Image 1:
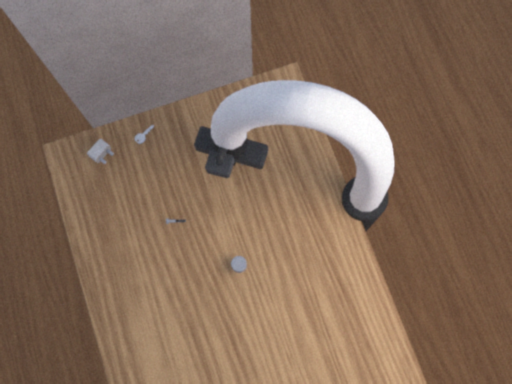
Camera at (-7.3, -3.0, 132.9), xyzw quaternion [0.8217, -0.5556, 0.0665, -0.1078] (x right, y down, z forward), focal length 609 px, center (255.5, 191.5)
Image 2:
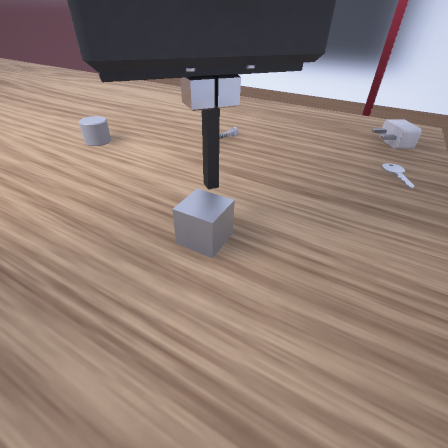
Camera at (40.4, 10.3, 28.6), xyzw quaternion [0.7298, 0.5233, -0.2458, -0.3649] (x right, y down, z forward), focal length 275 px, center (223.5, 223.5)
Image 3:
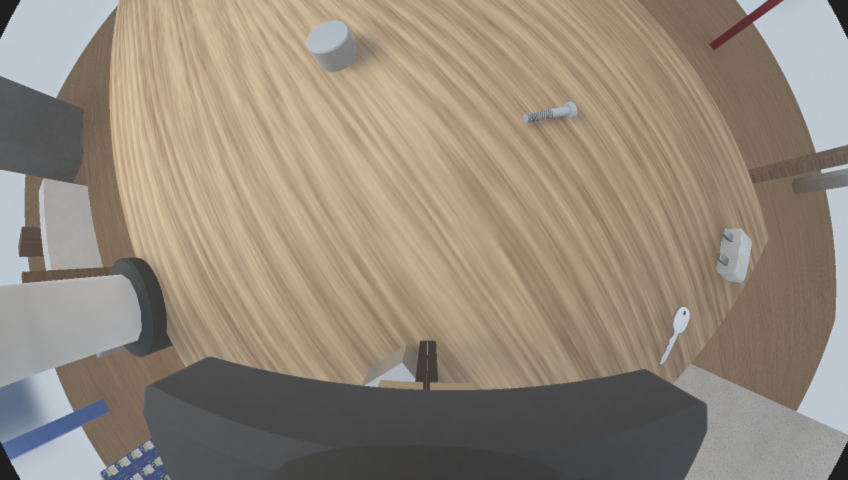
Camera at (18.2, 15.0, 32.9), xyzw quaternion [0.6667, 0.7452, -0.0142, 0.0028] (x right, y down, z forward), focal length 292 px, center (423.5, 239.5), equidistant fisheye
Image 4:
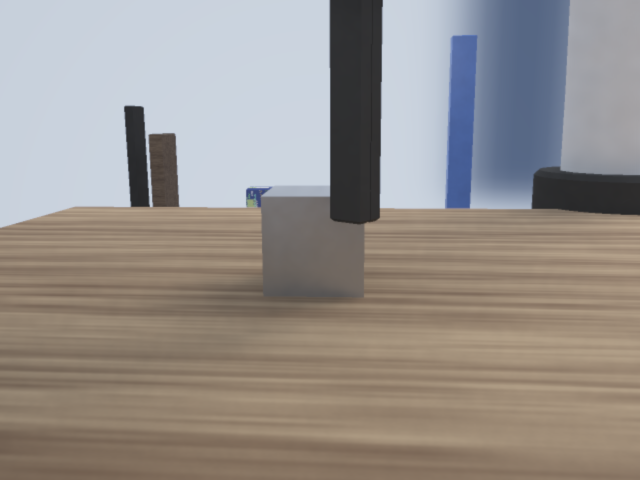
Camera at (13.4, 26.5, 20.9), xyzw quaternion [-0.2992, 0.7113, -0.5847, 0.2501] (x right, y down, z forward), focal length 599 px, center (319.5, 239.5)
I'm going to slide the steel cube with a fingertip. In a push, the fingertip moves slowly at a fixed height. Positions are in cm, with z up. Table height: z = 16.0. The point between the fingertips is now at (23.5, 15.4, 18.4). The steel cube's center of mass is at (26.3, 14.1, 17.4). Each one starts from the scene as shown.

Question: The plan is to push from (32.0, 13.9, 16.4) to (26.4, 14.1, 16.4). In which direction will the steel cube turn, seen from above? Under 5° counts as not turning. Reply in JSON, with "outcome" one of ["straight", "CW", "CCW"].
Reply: {"outcome": "straight"}

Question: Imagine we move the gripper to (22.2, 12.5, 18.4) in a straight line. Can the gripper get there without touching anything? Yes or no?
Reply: Yes

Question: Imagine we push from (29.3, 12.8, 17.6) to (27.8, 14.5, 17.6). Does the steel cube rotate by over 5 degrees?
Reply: Yes.

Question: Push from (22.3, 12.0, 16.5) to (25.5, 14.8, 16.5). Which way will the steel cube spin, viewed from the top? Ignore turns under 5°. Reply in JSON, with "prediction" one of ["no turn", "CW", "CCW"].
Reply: {"prediction": "CW"}

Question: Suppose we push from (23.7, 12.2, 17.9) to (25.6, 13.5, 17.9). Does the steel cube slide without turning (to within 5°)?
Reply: Yes

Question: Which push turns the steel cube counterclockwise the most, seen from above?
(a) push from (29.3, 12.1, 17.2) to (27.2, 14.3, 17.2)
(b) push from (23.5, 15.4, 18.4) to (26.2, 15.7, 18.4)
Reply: (a)

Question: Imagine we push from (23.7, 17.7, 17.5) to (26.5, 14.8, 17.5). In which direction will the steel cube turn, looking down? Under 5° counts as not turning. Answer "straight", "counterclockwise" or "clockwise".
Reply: clockwise

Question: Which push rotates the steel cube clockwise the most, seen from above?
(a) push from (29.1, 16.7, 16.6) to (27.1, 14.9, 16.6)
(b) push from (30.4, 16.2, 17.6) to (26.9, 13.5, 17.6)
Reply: (b)

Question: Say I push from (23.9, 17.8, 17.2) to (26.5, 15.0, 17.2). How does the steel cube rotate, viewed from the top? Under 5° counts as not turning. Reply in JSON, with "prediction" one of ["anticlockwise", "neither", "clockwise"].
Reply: {"prediction": "clockwise"}
